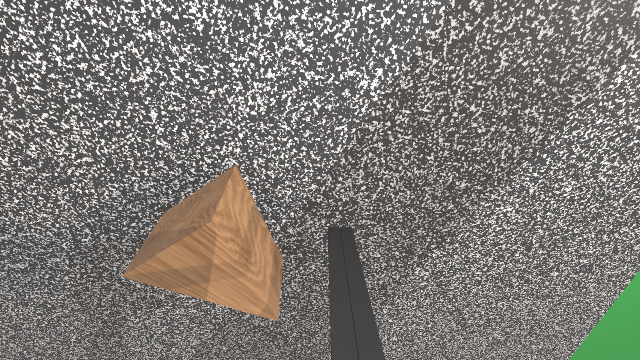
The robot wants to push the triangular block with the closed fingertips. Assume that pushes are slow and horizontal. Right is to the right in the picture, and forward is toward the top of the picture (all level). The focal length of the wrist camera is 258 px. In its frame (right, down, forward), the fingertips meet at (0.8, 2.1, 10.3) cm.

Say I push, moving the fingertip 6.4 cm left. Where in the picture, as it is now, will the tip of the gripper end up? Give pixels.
(174, 235)

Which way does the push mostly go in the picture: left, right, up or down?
left

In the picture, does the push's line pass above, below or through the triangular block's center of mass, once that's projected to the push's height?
Above it

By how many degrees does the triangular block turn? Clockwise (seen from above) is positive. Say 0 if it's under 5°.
-48

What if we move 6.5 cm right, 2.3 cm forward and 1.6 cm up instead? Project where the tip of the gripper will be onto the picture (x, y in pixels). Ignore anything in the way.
(562, 211)
